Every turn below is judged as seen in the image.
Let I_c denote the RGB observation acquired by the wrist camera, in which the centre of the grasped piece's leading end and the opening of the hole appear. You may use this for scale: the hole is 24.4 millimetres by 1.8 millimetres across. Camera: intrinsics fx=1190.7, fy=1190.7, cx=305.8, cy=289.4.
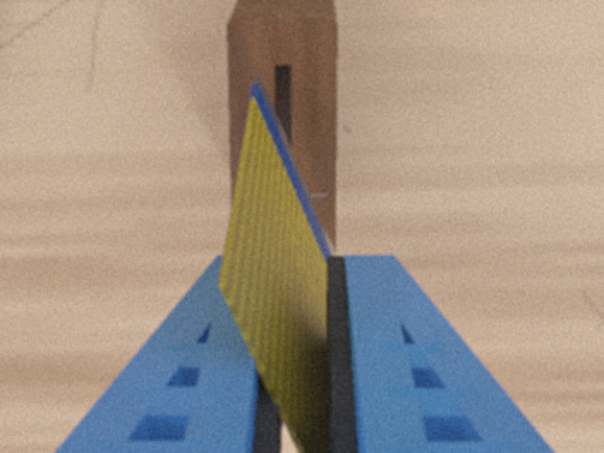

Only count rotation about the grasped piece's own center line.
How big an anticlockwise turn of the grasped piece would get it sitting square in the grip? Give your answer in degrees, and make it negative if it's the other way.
-22.4
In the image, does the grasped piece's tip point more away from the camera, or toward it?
away
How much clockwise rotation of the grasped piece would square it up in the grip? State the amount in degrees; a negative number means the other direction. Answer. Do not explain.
22.4
